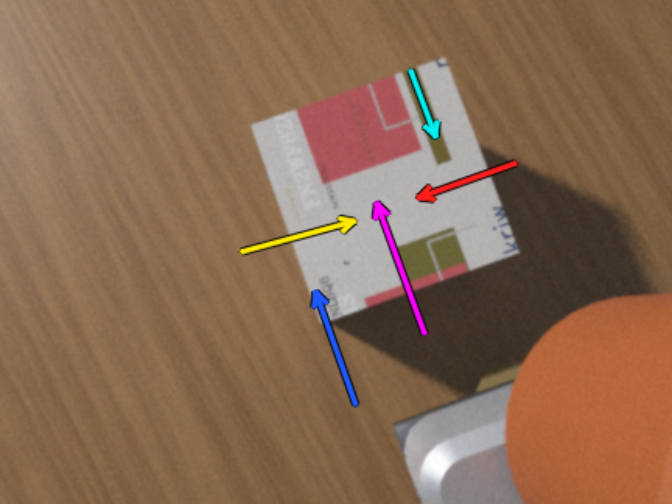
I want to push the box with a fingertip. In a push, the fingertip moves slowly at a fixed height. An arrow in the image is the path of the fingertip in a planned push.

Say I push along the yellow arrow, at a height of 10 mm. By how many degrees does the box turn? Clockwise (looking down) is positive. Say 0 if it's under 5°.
0
